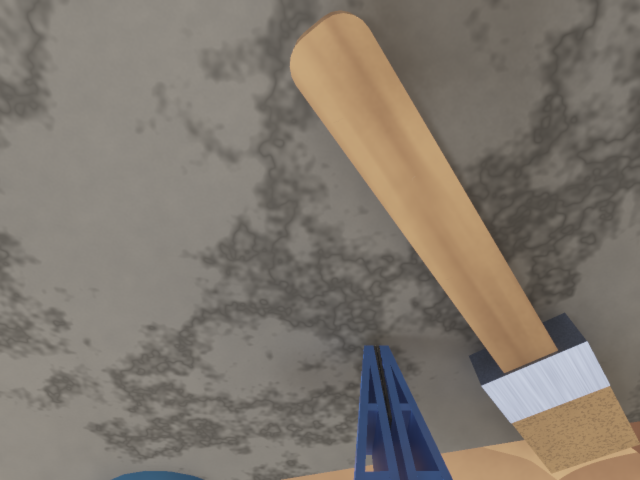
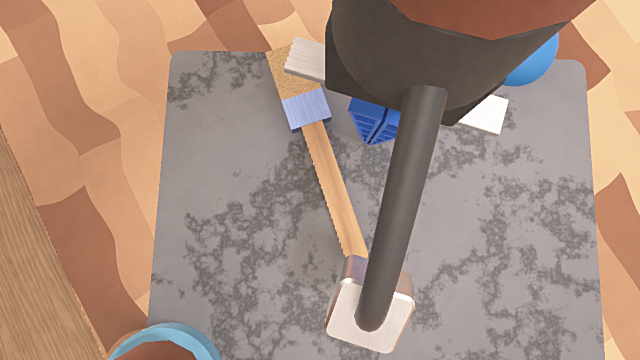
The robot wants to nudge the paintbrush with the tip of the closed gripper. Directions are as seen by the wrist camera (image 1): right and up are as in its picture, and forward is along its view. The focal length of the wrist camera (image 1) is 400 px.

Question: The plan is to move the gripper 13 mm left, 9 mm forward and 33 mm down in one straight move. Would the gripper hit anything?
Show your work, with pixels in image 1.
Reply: Path of the gripper's tip: (374, 361) to (335, 444)
Height above the table: 5 mm to 15 mm
Nothing is in the way.
Answer: No

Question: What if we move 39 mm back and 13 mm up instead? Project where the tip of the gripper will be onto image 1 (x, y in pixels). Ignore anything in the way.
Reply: (395, 355)

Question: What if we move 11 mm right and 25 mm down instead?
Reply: (407, 433)
